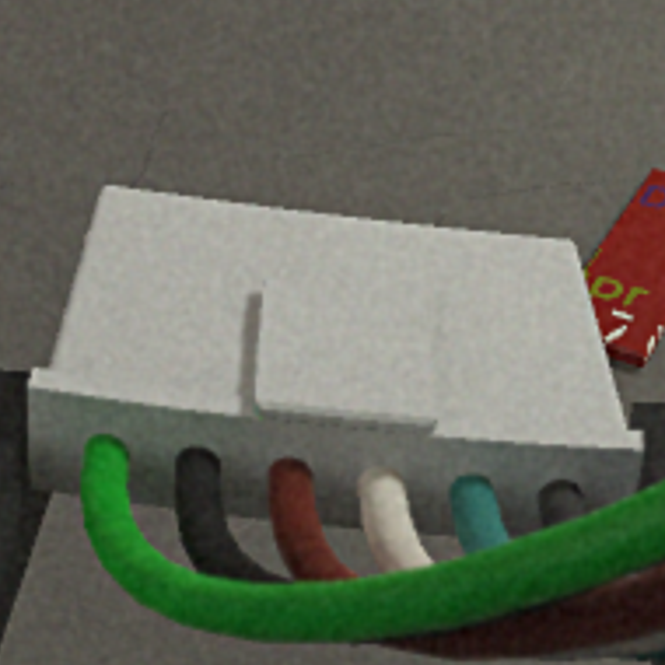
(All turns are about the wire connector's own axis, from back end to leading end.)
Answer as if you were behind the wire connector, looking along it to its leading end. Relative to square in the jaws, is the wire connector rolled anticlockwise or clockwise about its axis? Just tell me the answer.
clockwise

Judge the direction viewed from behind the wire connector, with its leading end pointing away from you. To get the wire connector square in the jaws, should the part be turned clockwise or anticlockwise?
anticlockwise

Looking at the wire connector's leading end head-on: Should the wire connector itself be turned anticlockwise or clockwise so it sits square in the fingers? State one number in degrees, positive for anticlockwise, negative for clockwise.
-7

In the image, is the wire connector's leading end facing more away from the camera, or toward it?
away

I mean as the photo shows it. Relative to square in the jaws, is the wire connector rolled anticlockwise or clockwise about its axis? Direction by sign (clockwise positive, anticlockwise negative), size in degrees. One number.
7
